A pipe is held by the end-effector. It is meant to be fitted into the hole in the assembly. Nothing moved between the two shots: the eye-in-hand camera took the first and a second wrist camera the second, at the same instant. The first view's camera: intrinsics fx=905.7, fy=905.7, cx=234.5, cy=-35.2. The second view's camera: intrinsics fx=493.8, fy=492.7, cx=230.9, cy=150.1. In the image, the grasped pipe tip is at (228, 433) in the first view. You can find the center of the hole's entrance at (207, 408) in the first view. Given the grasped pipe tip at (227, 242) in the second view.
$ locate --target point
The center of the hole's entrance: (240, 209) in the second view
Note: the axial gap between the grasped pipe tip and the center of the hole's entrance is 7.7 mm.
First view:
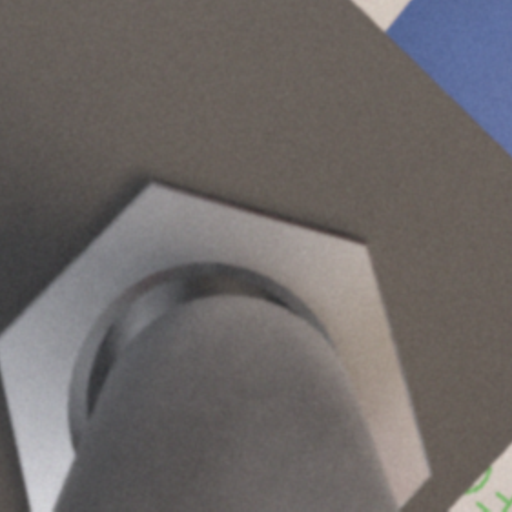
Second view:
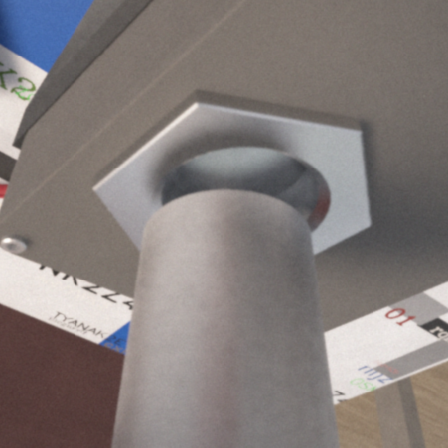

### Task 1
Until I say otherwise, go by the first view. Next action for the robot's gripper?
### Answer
Swing the pipe's tail end 3° left, pivoting on its tip. Move the pipe 3.0 mm left. Then push it straight in.

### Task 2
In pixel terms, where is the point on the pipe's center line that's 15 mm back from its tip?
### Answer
(227, 493)

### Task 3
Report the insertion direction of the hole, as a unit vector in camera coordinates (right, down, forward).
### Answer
[0.04, 0.12, 0.99]

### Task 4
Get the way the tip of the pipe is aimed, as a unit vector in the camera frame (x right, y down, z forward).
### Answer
[0.00, 0.11, 0.99]

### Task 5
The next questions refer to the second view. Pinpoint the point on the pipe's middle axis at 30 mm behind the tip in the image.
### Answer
(226, 418)

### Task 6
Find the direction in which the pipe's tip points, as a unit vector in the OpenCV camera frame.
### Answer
[0.00, -0.72, 0.69]

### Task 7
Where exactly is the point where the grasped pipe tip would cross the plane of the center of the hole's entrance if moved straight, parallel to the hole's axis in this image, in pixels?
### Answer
(225, 209)

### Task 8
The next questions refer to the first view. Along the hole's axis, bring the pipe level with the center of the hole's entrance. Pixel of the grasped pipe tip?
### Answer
(231, 409)

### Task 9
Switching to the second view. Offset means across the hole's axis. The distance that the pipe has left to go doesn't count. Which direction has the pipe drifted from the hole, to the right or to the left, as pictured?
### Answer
It has drifted to the left.
